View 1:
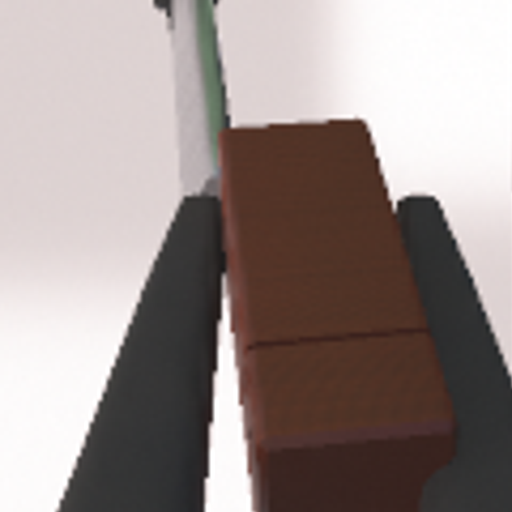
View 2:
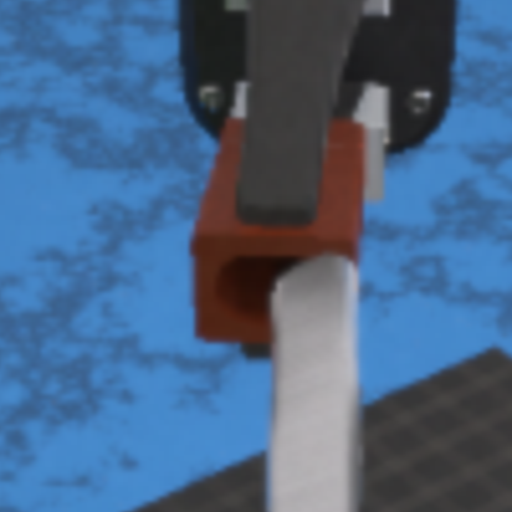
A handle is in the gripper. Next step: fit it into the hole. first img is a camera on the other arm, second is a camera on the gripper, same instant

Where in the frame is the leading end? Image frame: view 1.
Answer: [209, 197]
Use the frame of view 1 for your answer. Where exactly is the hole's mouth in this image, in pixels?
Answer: [294, 206]
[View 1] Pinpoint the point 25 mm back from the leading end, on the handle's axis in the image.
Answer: [200, 105]
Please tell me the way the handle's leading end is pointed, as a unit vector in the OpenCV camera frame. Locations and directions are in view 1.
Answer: [0.12, 0.59, -0.80]
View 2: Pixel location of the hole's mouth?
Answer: [273, 291]
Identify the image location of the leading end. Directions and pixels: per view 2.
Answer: [314, 268]
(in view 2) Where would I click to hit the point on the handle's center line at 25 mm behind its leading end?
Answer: [314, 356]
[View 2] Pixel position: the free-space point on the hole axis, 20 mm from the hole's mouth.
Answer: [261, 354]
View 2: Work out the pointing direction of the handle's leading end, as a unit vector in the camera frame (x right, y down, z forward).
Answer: [0.00, -0.63, 0.77]
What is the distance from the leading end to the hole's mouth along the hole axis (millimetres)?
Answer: 12.8
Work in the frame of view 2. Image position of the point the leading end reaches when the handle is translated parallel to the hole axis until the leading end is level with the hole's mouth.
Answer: [320, 231]
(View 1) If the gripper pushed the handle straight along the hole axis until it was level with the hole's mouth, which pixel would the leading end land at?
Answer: [216, 258]
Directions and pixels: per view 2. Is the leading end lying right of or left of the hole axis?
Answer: Right
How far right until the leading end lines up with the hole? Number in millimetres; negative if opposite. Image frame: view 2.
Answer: -5.5
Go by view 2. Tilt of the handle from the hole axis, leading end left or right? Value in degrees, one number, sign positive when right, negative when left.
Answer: -3.5
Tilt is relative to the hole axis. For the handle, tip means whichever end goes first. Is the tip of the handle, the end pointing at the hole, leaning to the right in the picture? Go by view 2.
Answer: No
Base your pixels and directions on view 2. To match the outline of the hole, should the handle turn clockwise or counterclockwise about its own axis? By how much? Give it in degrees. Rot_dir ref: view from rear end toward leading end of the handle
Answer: 24.4° clockwise
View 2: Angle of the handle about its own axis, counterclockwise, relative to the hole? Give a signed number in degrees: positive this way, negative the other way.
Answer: 24.4
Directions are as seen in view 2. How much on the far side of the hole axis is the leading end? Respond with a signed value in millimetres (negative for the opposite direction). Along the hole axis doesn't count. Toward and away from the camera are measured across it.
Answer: -10.9
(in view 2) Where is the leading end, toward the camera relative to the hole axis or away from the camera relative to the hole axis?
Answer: Toward
